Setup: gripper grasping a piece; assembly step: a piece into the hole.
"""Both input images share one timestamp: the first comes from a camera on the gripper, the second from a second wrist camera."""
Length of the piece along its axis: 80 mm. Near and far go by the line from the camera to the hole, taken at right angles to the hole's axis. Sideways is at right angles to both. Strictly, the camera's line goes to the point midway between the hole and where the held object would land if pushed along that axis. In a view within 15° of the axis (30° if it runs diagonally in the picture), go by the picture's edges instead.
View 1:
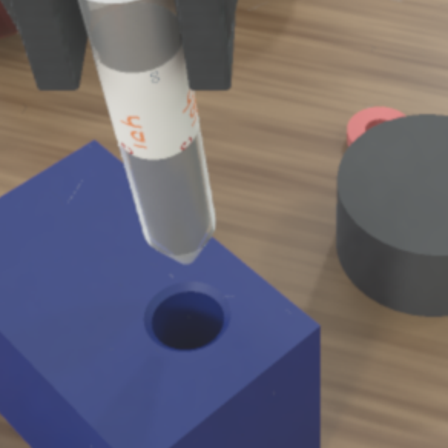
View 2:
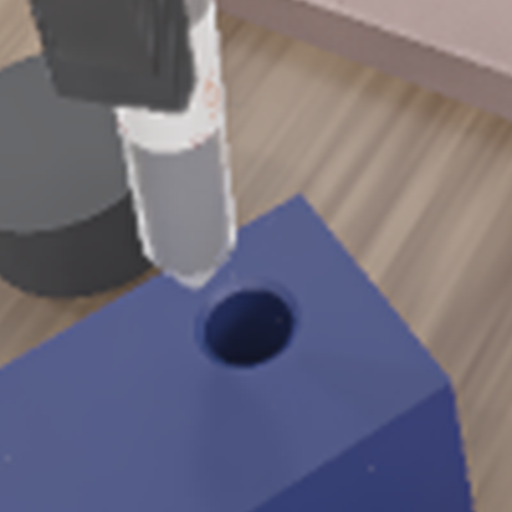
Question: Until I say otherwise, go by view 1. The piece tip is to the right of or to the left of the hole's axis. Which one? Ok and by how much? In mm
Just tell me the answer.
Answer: 1 mm right

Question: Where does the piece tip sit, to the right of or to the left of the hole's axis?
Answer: Right

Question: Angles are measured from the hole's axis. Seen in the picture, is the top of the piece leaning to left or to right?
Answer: left

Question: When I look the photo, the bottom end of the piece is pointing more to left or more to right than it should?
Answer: right

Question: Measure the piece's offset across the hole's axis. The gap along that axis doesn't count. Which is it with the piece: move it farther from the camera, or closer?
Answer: Move it closer to the camera, 6 mm.

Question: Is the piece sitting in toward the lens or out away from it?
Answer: out

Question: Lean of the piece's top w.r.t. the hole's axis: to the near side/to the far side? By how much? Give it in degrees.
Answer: 9° to the near side

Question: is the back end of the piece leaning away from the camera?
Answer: no
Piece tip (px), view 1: (186, 256)
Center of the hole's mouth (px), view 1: (187, 315)
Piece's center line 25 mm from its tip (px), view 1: (169, 179)
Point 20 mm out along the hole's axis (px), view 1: (177, 245)
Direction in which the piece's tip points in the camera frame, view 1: [0.01, 0.55, 0.84]
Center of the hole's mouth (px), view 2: (247, 322)
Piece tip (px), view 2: (195, 279)
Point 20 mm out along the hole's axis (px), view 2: (217, 245)
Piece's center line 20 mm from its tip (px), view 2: (184, 200)
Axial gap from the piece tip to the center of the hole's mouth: 10 mm
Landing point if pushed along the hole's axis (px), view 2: (211, 316)
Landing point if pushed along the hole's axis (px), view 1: (191, 291)

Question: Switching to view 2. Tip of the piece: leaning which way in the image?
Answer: Left

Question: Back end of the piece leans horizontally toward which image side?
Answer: Right
